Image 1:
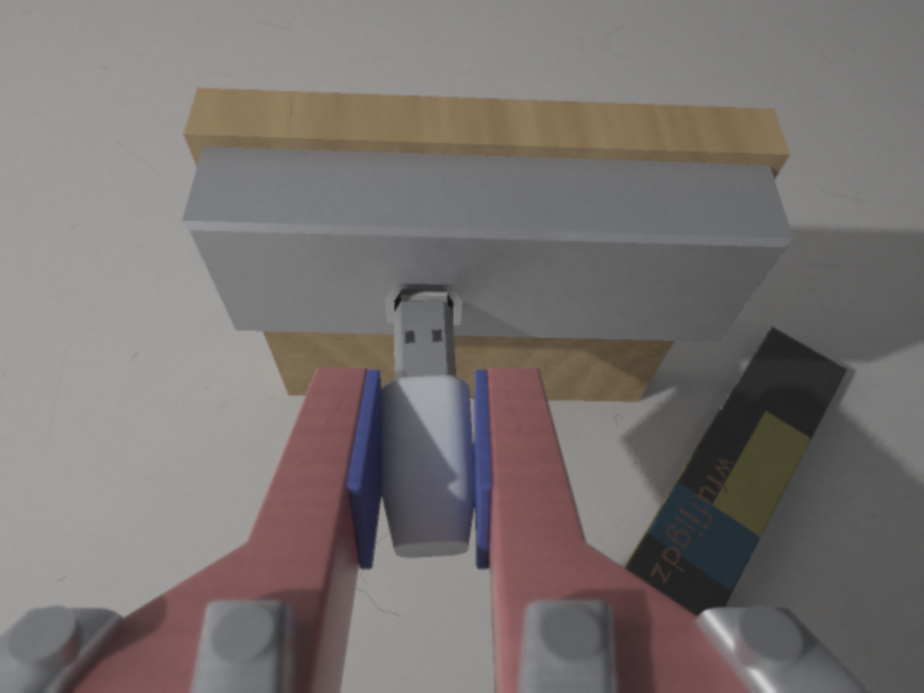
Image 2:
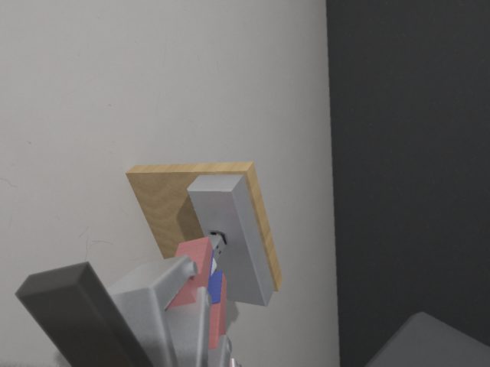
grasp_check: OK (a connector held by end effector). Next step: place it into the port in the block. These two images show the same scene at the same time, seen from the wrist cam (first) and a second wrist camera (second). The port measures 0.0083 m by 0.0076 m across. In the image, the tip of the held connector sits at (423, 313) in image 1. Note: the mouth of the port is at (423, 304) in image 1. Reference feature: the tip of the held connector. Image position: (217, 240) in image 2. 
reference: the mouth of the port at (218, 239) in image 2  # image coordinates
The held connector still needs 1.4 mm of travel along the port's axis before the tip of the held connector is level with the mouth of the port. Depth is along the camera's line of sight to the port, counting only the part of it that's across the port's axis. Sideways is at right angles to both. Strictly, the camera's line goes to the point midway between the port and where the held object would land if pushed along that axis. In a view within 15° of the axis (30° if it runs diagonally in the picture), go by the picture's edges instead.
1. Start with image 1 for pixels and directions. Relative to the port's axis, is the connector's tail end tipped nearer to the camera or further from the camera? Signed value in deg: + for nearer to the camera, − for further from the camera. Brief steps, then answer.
If it were straight, the connector would be seen about 57° from end-on
It's seen about 59° from end-on
Its tail end leans 59 - 57 = 2° further from the camera, so its tip points nearer to the camera
So: -2
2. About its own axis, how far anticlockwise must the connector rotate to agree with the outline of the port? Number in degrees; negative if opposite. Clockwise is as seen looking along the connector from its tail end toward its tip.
-3
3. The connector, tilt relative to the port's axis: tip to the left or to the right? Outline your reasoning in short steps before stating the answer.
Tip at (423, 313)
30 mm back along its center line: (430, 533)
If it were straight, that would be at (416, 531)
The difference has a component of 15.1 px to the right
At about 8.63 px/mm, that's 15.1 / 8.63 = 1.7 mm
Its tail end leans asin(1.7 / 30) = 3° that way, so its tip points to the left
So: left
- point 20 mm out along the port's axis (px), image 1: (419, 438)
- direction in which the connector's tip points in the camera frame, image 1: [-0.06, -0.88, 0.48]
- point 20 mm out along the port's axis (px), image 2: (199, 267)
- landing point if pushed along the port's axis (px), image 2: (218, 239)
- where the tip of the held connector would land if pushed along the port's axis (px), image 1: (423, 304)
